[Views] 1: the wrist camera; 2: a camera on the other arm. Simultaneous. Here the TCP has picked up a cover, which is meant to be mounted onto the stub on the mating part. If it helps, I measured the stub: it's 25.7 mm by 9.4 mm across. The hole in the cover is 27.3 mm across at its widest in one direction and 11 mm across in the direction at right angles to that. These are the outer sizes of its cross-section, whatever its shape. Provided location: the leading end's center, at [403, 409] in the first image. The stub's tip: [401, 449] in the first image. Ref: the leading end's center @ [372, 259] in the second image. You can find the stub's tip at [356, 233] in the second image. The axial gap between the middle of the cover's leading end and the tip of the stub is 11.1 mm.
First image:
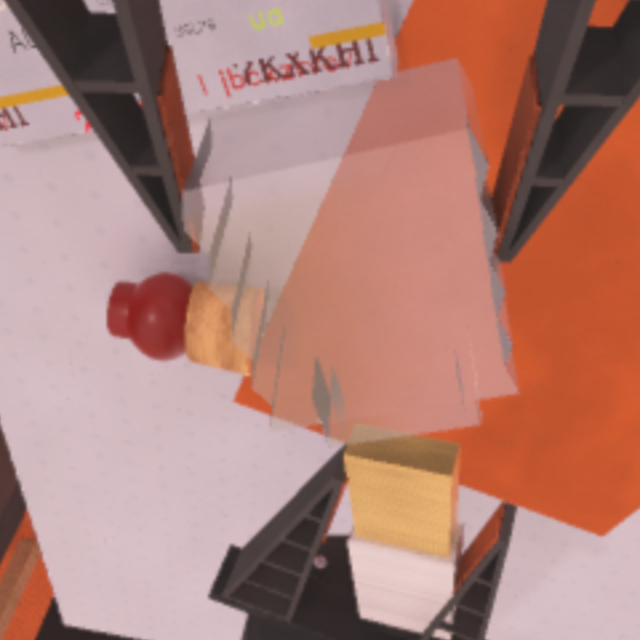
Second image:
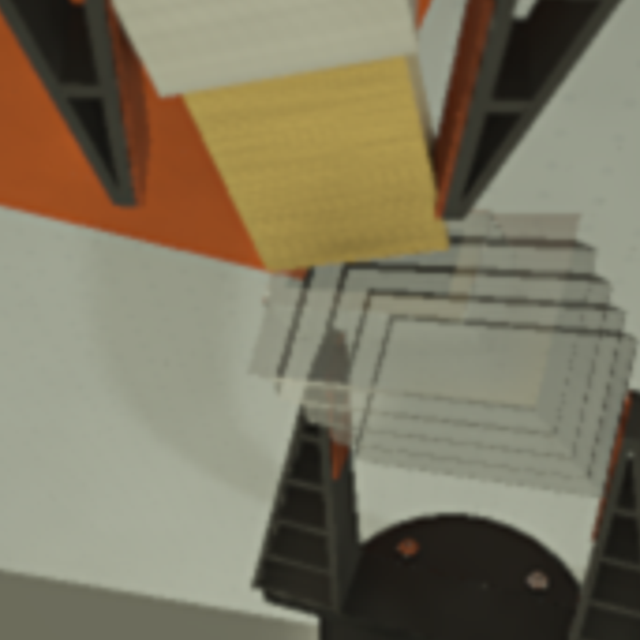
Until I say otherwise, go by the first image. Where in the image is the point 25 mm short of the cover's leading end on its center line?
[379, 321]
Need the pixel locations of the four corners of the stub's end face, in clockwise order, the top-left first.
[354, 423], [460, 443], [451, 476], [343, 454]
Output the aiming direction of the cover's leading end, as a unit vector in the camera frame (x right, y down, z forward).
[0.24, 0.71, 0.66]
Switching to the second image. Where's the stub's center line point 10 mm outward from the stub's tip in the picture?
[370, 272]
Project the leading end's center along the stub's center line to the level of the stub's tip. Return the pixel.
[357, 215]
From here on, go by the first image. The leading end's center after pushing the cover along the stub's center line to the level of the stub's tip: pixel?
[404, 438]
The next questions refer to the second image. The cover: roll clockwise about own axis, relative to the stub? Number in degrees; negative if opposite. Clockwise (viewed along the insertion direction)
-17
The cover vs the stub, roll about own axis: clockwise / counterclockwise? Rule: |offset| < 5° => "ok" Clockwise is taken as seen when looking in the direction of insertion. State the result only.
counterclockwise
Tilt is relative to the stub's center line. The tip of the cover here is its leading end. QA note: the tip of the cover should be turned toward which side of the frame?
Right
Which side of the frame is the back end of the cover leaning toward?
Right
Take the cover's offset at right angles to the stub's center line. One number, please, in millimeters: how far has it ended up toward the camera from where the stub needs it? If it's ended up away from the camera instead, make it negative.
-2.9 mm
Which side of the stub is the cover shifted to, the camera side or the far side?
The far side, 2.9 mm.
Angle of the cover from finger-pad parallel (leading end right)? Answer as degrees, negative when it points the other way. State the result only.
-15
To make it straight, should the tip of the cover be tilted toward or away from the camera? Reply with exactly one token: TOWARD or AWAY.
AWAY
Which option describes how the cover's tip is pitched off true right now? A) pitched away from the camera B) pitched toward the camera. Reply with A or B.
B
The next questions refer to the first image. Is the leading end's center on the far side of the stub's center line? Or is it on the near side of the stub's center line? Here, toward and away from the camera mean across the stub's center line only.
far side
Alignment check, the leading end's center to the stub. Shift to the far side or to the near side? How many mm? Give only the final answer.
2.9 mm to the near side
